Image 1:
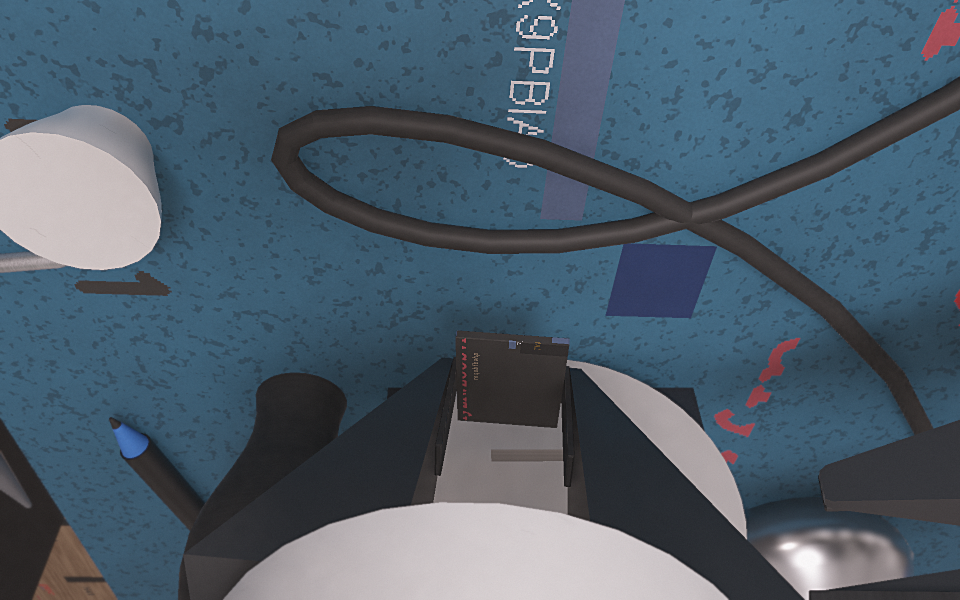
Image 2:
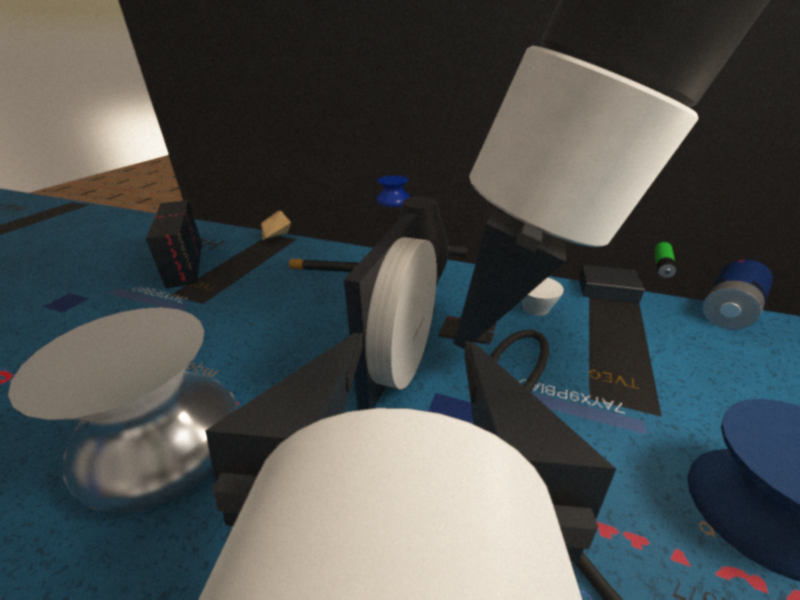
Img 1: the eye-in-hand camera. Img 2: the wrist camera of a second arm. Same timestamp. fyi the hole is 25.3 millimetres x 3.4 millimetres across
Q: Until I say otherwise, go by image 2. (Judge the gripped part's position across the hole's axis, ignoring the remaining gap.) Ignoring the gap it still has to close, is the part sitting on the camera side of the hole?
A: No
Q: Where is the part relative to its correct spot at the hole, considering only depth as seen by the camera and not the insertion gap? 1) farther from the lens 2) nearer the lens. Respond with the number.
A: 1
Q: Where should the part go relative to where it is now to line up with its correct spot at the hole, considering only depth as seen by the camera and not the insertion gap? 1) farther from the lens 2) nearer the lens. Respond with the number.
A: 2
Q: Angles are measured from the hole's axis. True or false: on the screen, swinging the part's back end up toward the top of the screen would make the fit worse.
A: True
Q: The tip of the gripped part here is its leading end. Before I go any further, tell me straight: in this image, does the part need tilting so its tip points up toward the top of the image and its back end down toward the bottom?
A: Yes
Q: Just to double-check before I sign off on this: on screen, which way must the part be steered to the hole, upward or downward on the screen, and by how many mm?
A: Downward, 4.6 mm
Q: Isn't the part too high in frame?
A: Yes
